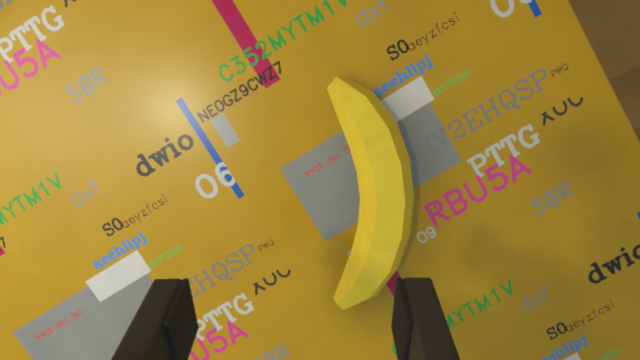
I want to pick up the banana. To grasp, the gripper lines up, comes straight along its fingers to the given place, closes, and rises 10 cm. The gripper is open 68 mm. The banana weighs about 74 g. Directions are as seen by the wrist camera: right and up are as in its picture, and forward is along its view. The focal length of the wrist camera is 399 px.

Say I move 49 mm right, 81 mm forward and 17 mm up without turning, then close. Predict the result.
The fingers miss it, and close on air.

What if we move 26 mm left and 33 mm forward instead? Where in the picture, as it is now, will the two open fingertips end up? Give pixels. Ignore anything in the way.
[158, 279] and [318, 278]

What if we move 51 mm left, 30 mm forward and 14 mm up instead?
[95, 247] and [258, 246]

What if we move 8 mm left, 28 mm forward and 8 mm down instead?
[196, 302] and [362, 302]

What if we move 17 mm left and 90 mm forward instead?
[214, 254] and [334, 253]
